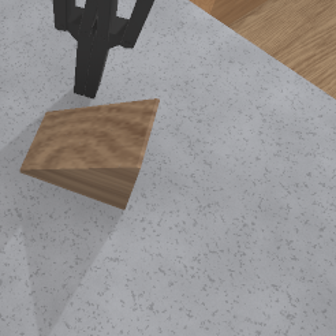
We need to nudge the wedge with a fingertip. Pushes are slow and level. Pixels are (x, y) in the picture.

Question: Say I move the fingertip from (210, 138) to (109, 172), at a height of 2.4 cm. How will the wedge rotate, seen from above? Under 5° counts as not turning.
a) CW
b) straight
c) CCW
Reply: a

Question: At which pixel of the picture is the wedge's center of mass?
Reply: (100, 149)

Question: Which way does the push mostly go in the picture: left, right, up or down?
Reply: left
